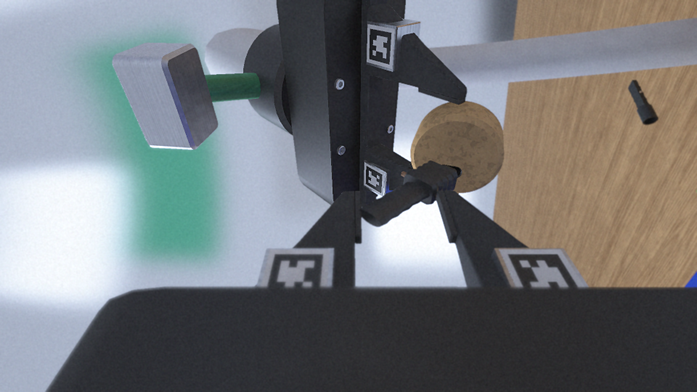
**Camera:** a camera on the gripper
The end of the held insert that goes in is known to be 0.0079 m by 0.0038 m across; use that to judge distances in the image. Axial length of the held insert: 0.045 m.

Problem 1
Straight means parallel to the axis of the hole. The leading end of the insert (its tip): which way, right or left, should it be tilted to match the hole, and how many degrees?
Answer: Left, 26.7°
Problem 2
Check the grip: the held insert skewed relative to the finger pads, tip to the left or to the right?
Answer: Right
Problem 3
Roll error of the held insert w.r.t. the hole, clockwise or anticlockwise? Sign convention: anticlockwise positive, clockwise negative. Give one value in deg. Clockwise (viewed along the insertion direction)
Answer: 0.0
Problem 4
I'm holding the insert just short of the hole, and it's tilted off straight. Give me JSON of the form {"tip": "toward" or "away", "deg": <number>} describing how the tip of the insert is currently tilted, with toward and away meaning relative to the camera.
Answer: {"tip": "away", "deg": 4.2}
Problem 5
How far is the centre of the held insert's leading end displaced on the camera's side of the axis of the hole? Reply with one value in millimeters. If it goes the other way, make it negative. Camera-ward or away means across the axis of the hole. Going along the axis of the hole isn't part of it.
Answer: 3.6
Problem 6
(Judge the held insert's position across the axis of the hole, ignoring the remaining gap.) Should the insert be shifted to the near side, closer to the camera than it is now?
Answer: No
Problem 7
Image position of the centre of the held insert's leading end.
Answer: [449, 170]
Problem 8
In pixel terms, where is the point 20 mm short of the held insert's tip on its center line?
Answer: [418, 189]
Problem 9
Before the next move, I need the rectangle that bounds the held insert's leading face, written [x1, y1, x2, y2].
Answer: [442, 165, 456, 175]
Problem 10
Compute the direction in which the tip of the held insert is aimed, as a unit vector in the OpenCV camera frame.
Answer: [0.73, -0.37, 0.58]
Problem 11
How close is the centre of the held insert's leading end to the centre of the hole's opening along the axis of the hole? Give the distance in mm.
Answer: 5.1 mm
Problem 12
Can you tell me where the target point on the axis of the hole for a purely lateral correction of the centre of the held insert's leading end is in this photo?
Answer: [448, 178]
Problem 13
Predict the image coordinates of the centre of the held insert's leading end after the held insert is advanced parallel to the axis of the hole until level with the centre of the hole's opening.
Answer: [451, 163]
